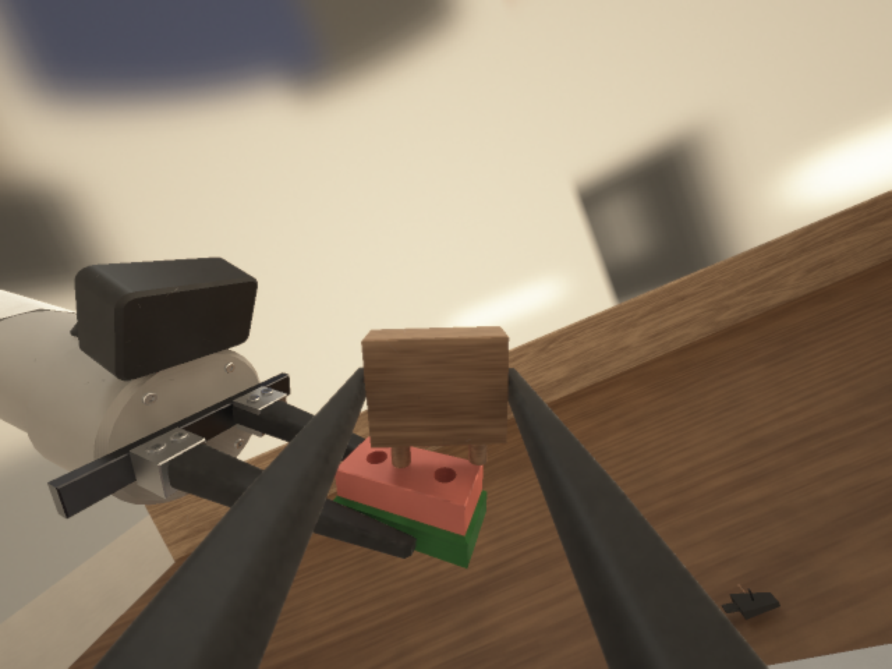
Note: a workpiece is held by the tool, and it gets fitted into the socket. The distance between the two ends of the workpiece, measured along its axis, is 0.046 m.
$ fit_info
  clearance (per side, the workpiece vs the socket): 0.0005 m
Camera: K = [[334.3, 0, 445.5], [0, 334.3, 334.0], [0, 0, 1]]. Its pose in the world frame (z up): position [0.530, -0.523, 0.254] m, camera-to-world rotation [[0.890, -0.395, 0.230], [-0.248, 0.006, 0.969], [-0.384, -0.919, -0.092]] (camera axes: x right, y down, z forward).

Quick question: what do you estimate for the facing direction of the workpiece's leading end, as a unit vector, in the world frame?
[-0.30, 0.24, -0.92]
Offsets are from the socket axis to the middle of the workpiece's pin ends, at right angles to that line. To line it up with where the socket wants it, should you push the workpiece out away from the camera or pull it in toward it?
Push out
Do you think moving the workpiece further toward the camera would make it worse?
Yes
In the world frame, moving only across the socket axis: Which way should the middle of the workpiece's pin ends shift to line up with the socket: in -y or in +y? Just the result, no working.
+y
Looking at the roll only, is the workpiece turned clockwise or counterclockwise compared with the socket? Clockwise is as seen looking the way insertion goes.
Counterclockwise
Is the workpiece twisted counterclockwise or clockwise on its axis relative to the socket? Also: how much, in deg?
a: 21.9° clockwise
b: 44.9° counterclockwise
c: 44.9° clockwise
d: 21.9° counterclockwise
d
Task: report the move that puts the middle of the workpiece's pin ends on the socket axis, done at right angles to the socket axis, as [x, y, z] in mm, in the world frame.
[-9.2, 3.4, 4.2]
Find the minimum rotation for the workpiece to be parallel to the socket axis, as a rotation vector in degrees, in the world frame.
[2, 1, -1]
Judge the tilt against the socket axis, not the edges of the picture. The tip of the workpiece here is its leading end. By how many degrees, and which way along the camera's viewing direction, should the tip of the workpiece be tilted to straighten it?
2.3° away from the camera
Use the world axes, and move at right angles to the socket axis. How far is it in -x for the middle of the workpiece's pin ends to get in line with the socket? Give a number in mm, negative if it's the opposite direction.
9
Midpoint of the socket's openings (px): (409, 465)
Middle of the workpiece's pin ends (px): (439, 462)
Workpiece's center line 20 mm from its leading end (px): (438, 409)
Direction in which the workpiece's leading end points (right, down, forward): [0.03, 0.97, 0.25]
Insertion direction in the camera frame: [0.00, 0.96, 0.29]
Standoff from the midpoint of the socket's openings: 2 mm
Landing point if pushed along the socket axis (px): (439, 467)
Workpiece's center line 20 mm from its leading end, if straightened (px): (439, 410)
